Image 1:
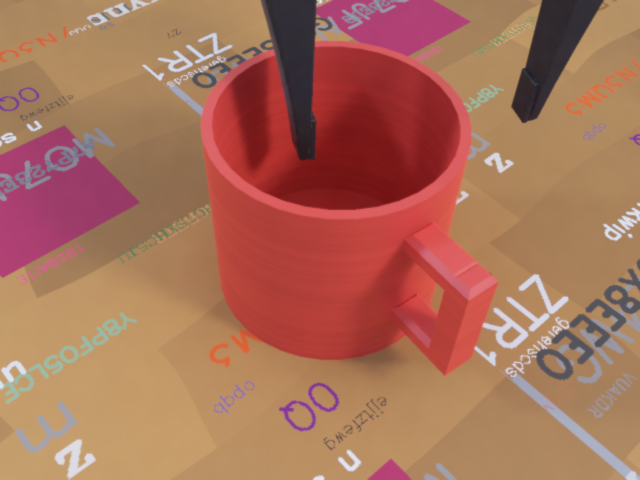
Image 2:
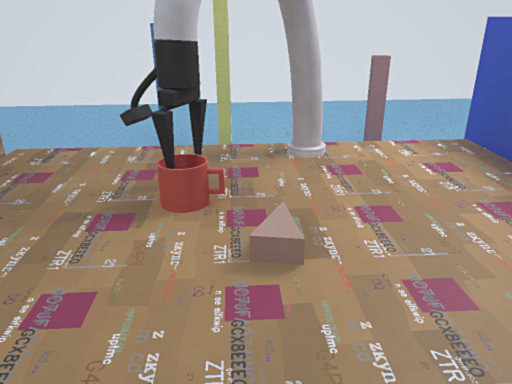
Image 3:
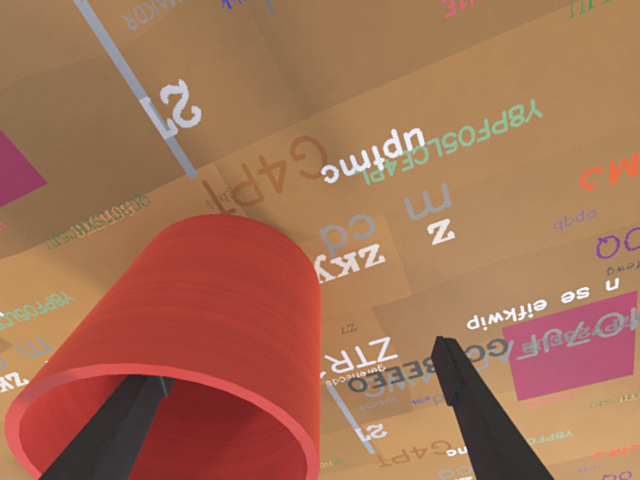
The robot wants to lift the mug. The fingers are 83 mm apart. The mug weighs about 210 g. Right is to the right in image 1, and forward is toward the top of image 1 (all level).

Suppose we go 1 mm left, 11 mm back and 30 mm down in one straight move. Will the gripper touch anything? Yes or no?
No
